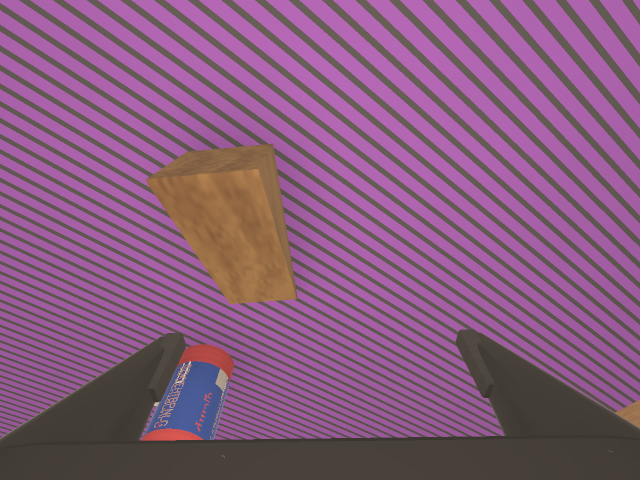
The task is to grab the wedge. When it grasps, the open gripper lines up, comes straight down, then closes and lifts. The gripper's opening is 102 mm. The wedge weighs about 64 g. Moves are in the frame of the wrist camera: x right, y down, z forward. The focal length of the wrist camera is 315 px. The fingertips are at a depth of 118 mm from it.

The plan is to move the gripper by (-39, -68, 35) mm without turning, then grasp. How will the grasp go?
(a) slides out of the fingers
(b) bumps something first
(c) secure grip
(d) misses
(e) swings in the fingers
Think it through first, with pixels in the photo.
Open fingertips: (136, 176) and (346, 173)
Their height above the table: 14 mm
Way in: clear.
The fingers overlap it by 28 mm from their tips.
Width at the pads: 44 mm
Once gripped, the pads press on it head-on.
Weight: about 64 g
Center of mass: (238, 222), 25 mm horizontally from the middle of where it's gripped
The pads can hold that.
Answer: c
